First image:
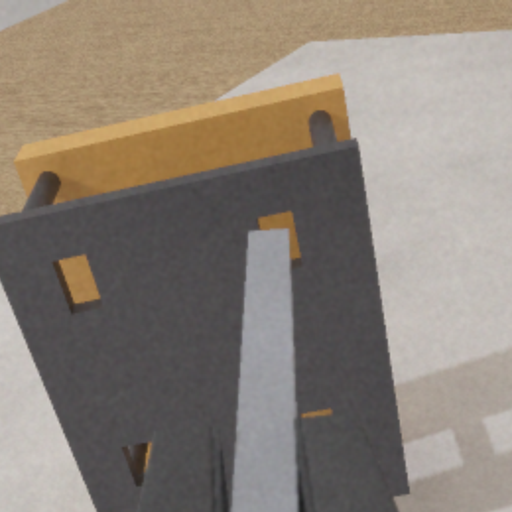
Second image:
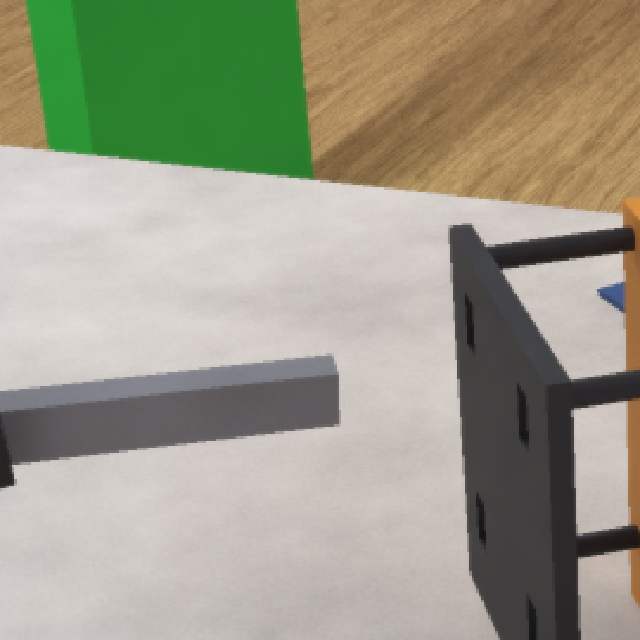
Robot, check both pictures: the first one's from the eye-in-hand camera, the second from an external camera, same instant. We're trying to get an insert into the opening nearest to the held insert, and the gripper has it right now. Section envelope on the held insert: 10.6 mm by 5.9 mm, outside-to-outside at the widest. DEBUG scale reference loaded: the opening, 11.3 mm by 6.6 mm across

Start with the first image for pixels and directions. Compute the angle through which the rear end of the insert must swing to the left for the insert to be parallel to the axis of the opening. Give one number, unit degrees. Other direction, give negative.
-1

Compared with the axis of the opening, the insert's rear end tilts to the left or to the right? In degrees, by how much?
left, 1°

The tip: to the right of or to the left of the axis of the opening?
left

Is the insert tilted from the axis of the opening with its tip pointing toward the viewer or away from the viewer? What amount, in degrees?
away, 2°

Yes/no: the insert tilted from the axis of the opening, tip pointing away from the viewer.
yes

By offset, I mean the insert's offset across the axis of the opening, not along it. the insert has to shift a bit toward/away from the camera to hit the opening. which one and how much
away, 10.8 mm

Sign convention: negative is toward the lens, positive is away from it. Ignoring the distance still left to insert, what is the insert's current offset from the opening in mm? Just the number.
-10.8

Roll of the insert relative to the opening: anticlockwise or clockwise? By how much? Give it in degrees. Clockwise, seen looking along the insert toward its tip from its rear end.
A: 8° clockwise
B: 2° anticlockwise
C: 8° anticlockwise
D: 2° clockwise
A

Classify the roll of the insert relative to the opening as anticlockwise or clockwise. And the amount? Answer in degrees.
clockwise, 8°
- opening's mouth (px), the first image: (280, 243)
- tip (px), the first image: (270, 263)
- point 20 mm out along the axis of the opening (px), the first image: (283, 291)
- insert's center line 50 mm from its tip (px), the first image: (269, 448)
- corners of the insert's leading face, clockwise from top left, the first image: (248, 231), (288, 228), (292, 294), (254, 296)
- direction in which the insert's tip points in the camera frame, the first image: [0.02, -0.58, 0.81]
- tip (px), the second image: (336, 389)
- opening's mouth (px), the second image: (522, 417)
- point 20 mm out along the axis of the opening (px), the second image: (410, 435)
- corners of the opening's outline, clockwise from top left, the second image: (516, 380), (526, 397), (529, 454), (519, 437)
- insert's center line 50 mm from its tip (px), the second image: (28, 425)
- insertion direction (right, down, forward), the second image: [0.95, -0.15, 0.27]
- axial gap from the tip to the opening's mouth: 32.0 mm
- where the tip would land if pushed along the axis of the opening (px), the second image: (519, 361)
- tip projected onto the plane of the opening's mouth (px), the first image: (266, 187)
